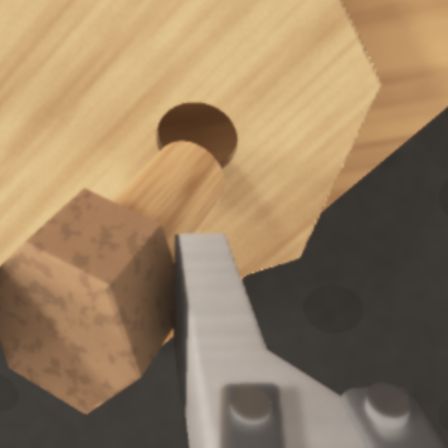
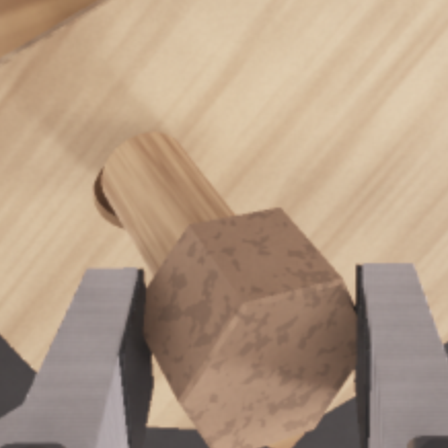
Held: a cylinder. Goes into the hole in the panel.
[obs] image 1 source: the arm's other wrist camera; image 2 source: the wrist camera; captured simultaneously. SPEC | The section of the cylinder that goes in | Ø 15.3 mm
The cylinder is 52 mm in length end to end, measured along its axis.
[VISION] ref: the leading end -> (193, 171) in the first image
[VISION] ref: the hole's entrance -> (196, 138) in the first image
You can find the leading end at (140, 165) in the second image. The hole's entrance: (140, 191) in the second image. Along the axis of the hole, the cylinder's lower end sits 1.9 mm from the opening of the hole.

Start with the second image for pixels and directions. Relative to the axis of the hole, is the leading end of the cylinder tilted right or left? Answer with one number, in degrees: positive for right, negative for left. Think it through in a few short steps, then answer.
Leading end at (140, 165)
50 mm back along its center line: (274, 361)
If it were straight, that would be at (154, 384)
The difference has a component of 123.2 px right
At about 8.01 px/mm, that's 123.2 / 8.01 = 15.4 mm
Its back end leans asin(15.4 / 50) = 18° that way, so its leading end points left
=> -18
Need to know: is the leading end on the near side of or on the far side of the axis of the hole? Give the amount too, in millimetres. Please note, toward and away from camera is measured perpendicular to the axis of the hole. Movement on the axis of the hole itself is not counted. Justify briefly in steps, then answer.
The second image: leading end at (140, 165), hole at (140, 191)
The first image: leading end at (193, 171), hole at (196, 138)
Let g be the gap along the axis, d the offset away from the second image's camera, and s the offset to the right in the second image
s ≈ 0.3 mm
In the second image it looks -4.4 mm out along the axis: 0.55 g + 0.83 d = -4.4
In the first image it looks 6.7 mm out along the axis: 0.49 g - 0.87 d + 0.09 s = 6.7
Solving: g = 1.9 mm, d = -6.6 mm
=> 6.6 mm to the near side
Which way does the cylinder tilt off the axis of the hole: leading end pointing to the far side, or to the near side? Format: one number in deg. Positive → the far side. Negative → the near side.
-2
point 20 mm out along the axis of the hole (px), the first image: (187, 193)
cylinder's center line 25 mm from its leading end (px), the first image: (138, 235)
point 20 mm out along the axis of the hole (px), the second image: (144, 262)
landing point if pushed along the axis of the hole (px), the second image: (139, 159)
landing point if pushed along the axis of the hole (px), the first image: (193, 166)
